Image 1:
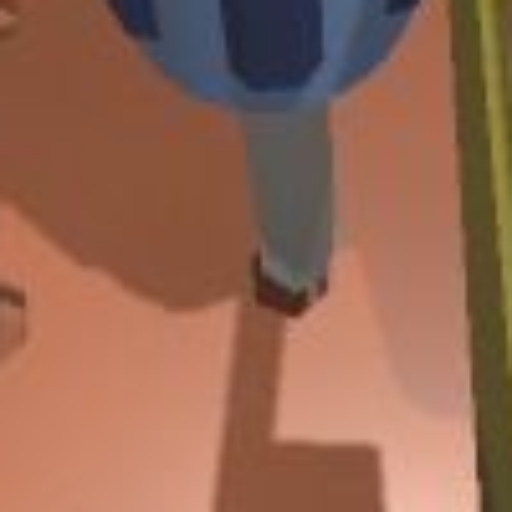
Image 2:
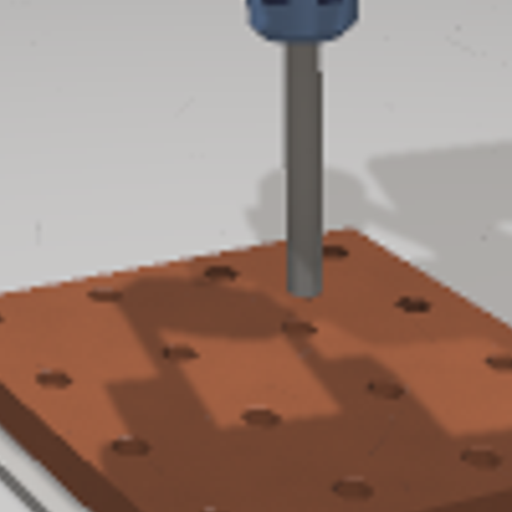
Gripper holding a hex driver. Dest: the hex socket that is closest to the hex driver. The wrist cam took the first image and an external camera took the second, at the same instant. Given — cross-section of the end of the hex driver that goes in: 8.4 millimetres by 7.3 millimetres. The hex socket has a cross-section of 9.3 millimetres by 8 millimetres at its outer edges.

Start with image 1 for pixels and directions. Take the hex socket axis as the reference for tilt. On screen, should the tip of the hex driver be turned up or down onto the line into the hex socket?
up
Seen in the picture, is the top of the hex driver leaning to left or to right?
left
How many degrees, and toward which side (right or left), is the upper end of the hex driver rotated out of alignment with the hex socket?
3.3° to the left
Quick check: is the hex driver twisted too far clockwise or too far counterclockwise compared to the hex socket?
clockwise
